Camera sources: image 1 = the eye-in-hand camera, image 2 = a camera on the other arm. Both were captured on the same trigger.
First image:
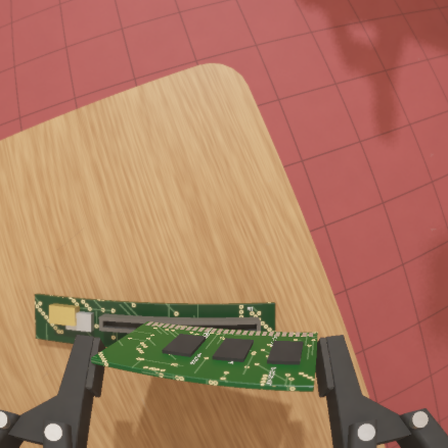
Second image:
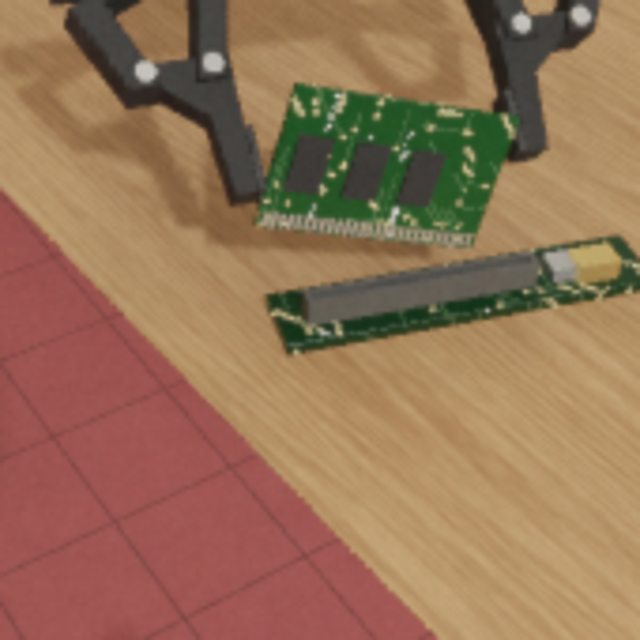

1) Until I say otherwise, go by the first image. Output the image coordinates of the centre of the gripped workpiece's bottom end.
[228, 331]
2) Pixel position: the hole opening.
[178, 328]
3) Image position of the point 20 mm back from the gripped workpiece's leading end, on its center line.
[209, 356]
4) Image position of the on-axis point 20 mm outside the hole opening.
[173, 341]
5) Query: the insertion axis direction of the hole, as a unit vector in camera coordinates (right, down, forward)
[0.00, 0.25, 0.97]
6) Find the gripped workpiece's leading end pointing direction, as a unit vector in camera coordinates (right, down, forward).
[0.29, 0.10, 0.95]
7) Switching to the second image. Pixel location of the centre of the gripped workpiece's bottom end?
[365, 236]
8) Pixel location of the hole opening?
[423, 276]
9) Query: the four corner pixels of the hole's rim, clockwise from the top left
[309, 292], [528, 255], [532, 261], [313, 299]
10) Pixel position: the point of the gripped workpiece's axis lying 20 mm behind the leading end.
[391, 159]
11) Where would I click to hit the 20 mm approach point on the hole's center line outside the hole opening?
[430, 211]
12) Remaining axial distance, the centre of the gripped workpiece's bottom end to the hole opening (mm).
18.0 mm
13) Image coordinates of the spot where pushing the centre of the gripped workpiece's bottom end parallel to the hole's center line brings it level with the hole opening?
[360, 296]
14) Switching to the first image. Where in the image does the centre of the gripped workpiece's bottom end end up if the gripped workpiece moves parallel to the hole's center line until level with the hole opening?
[225, 320]
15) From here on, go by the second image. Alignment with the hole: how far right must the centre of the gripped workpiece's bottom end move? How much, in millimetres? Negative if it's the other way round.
14.5
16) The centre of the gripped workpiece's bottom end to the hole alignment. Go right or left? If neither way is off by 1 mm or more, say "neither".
Right
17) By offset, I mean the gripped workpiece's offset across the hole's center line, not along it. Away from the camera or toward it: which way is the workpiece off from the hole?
toward
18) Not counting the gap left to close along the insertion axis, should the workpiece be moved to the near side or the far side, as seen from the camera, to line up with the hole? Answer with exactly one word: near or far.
far
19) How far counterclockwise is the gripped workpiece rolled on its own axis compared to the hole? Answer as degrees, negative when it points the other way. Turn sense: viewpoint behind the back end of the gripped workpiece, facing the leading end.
0
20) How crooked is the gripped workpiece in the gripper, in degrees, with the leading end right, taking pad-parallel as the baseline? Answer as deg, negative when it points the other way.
-17
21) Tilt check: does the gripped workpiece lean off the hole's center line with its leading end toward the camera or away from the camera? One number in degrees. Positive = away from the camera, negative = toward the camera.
-14
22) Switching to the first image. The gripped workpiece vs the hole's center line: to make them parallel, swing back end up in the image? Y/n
Yes
